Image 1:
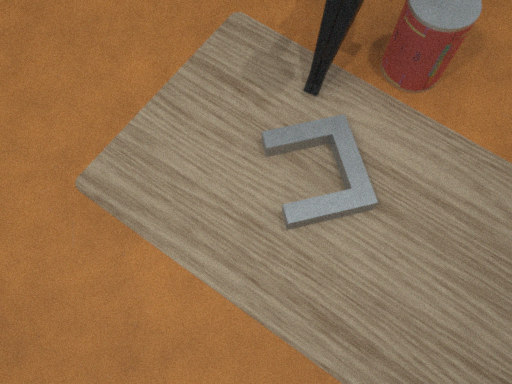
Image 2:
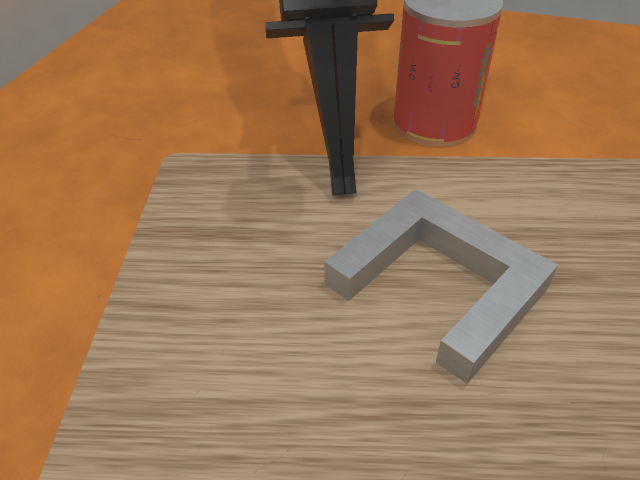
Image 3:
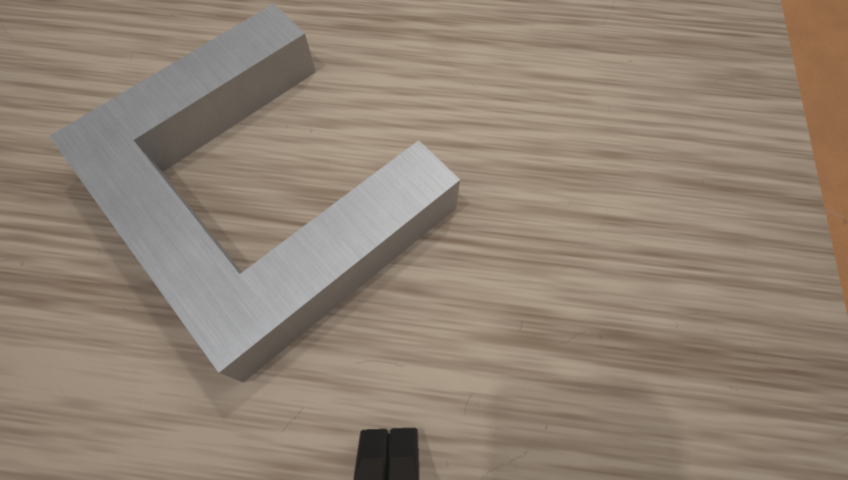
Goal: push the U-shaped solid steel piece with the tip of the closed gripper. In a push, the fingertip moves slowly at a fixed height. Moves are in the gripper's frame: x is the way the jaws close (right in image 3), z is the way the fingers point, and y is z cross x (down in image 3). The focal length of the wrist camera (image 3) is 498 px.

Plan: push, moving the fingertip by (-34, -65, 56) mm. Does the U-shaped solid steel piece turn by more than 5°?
Yes.

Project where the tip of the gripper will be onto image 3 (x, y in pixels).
(295, 201)

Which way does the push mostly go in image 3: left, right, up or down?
up

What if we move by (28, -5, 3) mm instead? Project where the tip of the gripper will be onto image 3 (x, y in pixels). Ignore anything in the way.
(480, 421)
